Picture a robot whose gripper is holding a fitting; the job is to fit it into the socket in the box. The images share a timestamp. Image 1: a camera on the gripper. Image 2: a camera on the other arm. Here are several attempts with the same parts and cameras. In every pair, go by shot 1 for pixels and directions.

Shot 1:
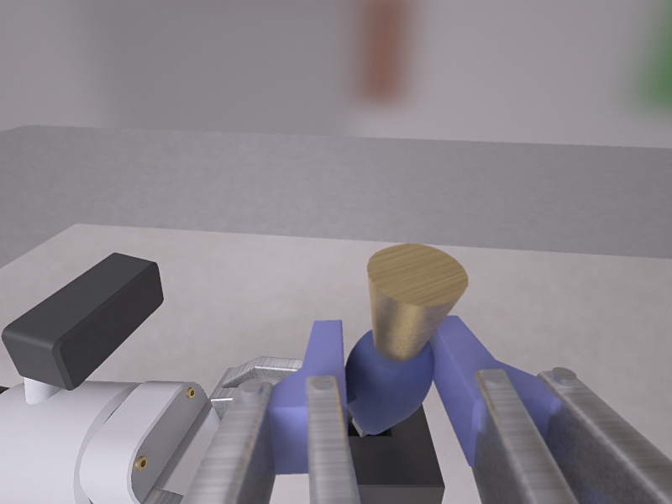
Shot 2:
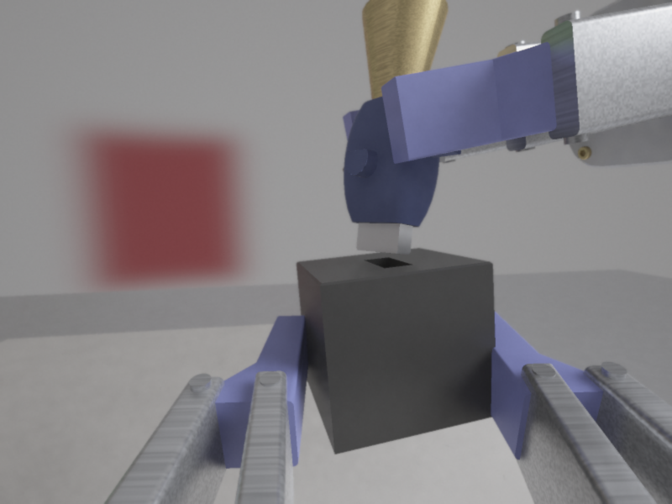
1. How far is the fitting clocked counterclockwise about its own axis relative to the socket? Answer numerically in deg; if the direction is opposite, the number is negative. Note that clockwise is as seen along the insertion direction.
29.3

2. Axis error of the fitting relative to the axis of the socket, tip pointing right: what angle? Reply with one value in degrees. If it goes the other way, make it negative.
-5.7

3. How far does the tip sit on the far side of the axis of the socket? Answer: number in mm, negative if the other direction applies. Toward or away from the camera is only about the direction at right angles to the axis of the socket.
0.5

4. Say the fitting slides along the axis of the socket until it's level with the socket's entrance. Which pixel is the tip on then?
x=374, y=426

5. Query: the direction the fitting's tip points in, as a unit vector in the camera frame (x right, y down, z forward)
[-0.09, 0.80, 0.60]

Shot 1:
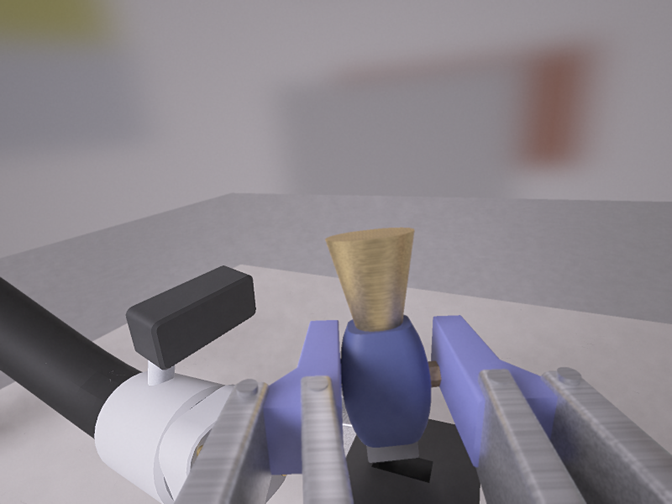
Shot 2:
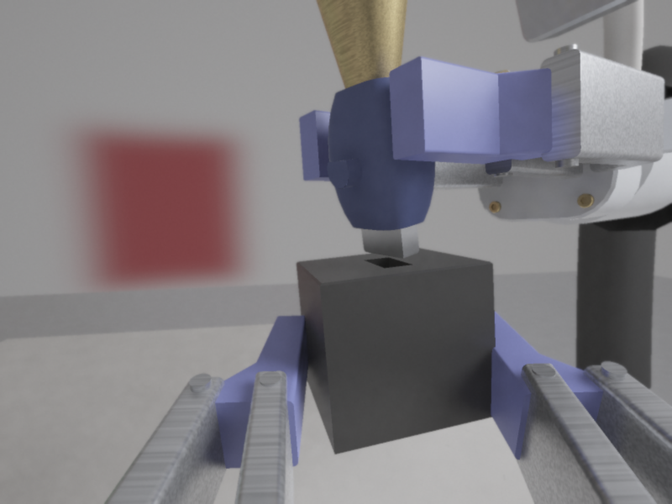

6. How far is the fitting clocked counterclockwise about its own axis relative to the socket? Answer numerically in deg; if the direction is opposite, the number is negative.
22.3

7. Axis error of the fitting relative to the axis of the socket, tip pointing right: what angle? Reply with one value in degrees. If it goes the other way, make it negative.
4.7

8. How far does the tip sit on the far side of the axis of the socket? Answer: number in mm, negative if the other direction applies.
0.6

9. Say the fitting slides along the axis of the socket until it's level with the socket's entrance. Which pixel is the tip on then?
x=392, y=461

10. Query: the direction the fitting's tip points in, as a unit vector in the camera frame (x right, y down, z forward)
[0.12, 0.98, 0.16]

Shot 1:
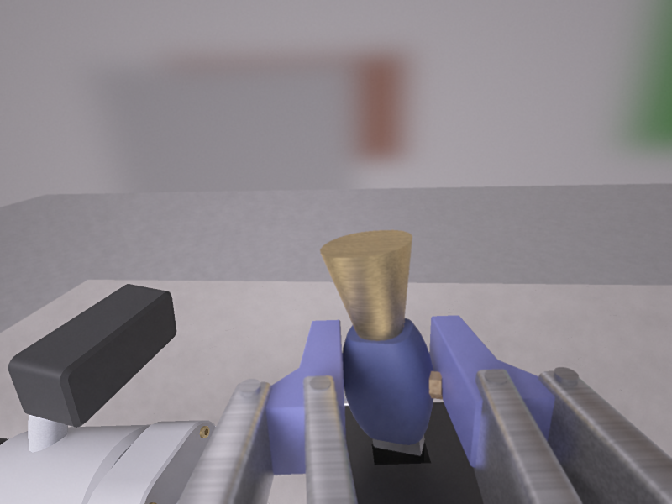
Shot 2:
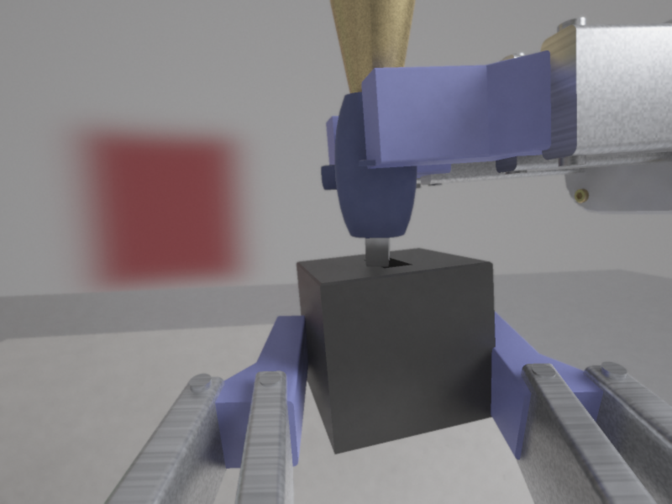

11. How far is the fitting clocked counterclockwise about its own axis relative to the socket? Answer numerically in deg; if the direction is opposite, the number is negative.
-23.6

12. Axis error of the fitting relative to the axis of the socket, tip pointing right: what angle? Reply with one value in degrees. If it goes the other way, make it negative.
8.4

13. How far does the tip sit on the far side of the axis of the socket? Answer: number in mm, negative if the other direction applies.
2.2

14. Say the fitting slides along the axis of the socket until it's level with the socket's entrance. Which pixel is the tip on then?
x=399, y=447

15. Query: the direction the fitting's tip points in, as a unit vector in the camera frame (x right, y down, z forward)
[0.18, 0.94, 0.30]
